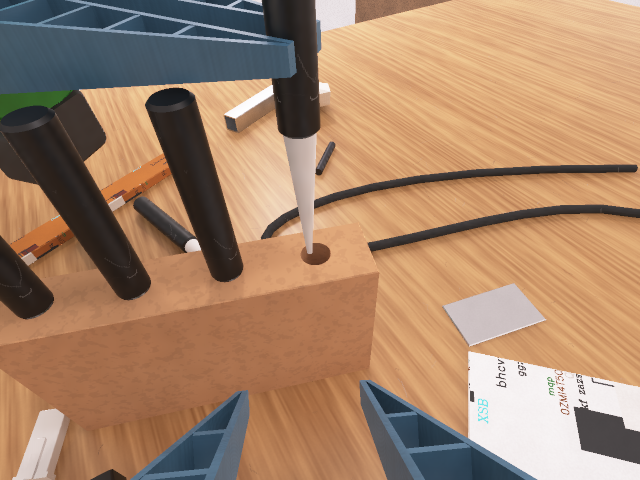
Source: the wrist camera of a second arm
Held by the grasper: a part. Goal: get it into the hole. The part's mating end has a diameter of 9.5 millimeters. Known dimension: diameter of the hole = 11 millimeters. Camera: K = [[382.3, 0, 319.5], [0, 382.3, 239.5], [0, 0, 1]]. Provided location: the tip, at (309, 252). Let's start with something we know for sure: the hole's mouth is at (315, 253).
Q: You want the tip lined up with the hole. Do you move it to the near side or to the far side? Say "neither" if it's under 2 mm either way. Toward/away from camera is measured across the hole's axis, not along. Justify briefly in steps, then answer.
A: Tip at (309, 252), hole at (315, 253)
Gap along the axis ≈ 2.2 mm
Pushed straight in, it lands at (310, 256)
Its miss has a component of 2.0 px to the near side
Scale that way ≈ 2.03 px/mm
Offset = 2.0 / 2.03 = 1.0 mm
Answer: neither

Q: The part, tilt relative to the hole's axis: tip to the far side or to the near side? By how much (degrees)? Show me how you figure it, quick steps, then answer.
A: Tip at (309, 252)
50 mm back along its center line: (298, 121)
If it were straight, that would be at (297, 125)
The difference has a component of 3.6 px to the far side
At about 1.86 px/mm, that's 3.6 / 1.86 = 1.9 mm
Its tail end leans asin(1.9 / 50) = 2° that way, so its tip points to the near side
Answer: 2° to the near side

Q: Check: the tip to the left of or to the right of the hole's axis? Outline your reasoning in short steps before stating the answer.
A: Tip at (309, 252), hole at (315, 253)
Gap along the axis ≈ 2.2 mm
Pushed straight in, it lands at (310, 256)
Its miss has a component of 5.7 px left
Scale that way ≈ 2.75 px/mm
Offset = 5.7 / 2.75 = 2.1 mm
Answer: Left

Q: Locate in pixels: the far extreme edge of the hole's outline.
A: (314, 242)

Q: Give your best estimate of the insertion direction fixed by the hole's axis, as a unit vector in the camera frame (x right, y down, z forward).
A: [0.04, 0.70, 0.71]

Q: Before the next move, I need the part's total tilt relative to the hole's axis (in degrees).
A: 2
